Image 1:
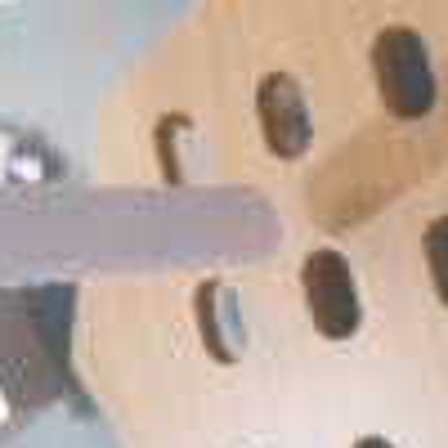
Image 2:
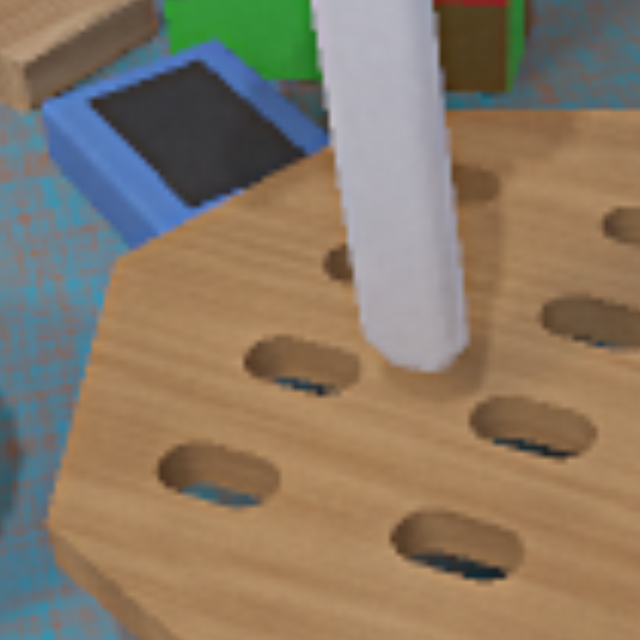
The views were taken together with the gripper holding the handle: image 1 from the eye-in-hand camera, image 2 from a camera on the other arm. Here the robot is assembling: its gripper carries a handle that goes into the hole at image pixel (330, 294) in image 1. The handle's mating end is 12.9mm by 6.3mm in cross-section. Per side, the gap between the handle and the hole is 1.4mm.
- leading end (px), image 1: (268, 222)
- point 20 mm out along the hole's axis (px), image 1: (271, 302)
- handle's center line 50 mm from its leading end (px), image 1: (57, 234)
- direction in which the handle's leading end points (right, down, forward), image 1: [0.73, -0.02, 0.68]
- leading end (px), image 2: (418, 357)
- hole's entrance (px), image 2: (532, 426)
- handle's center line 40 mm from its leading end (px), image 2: (382, 81)
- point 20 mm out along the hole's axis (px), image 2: (531, 293)
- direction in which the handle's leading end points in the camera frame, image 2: [0.03, 0.63, 0.78]
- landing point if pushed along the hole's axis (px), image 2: (422, 414)
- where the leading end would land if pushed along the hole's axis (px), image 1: (294, 221)
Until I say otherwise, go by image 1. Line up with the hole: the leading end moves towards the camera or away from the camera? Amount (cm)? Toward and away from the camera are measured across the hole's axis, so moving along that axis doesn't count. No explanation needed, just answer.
towards, 0.50 cm
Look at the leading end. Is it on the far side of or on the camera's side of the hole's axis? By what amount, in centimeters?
far side, 0.50 cm
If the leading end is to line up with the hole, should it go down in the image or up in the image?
down
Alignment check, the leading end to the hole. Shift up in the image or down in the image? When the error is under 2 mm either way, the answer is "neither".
down
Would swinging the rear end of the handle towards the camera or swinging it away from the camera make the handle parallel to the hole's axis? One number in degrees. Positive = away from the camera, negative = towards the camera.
-5
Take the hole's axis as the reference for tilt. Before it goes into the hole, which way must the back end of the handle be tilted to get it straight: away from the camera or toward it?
The back end must be tilted 5° toward the camera.
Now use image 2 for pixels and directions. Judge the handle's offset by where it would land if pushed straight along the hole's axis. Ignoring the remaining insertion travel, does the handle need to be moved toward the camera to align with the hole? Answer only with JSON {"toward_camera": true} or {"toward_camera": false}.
{"toward_camera": true}
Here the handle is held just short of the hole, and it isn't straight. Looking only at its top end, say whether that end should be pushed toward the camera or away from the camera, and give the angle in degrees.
Away from the camera, 4°
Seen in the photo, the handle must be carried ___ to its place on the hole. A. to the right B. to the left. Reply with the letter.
A
